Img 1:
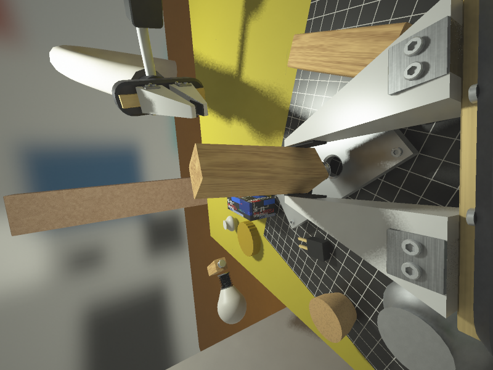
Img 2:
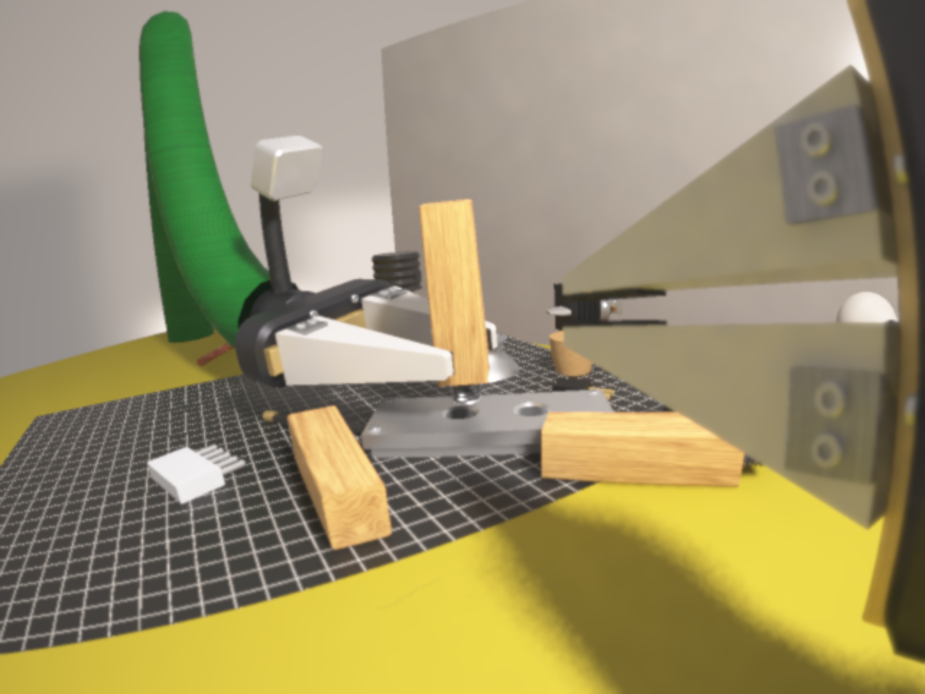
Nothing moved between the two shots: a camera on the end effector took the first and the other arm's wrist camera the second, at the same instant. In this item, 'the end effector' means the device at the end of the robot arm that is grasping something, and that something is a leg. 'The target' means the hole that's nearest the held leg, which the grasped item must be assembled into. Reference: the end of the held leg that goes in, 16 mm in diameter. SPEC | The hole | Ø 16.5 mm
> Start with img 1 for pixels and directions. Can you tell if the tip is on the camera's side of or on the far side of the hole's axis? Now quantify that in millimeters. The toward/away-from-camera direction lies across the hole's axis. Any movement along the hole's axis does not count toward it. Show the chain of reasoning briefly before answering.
Img 1: tip at [322, 170], hole at [331, 166]
Img 2: tip at [467, 398], hole at [460, 412]
Let g be the gap along the axis, d the offset away from img 1's camera, and s the offset downward in img 1
s ≈ 2.4 mm
In img 1 it looks 6.8 mm out along the axis: 0.62 g + 0.78 d - 0.01 s = 6.8
In img 2 it looks 6.8 mm out along the axis: 0.93 g - 0.21 d + 0.3 s = 6.8
Solving: g = 7.2 mm, d = 3.0 mm
Answer: 3.0 mm to the far side

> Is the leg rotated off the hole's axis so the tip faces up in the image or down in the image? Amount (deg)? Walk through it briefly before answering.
Tip at [322, 170]
50 mm back along its center line: [270, 171]
If it were straight, that would be at [271, 176]
The difference has a component of 5.7 px up in the image
At about 1.49 px/mm, that's 5.7 / 1.49 = 3.8 mm
Its back end leans asin(3.8 / 50) = 4° that way, so its tip points down in the image
Answer: 4 degrees down

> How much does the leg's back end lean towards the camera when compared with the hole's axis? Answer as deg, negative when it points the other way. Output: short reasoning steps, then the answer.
If it were straight, the leg would be seen about 41° from end-on
It's seen about 41° from end-on
Its back end leans 41 - 41 = 0°
Answer: 0

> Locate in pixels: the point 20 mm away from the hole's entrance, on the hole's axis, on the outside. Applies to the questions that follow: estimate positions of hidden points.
[313, 168]

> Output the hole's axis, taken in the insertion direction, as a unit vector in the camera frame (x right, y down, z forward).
[0.88, -0.12, 0.47]

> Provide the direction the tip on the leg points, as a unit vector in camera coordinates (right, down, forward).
[0.89, -0.04, 0.46]

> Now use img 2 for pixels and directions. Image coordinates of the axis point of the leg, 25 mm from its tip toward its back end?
[462, 353]

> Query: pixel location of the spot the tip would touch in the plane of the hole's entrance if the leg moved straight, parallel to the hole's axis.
[467, 411]

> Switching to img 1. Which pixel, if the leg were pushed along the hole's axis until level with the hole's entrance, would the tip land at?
[329, 170]
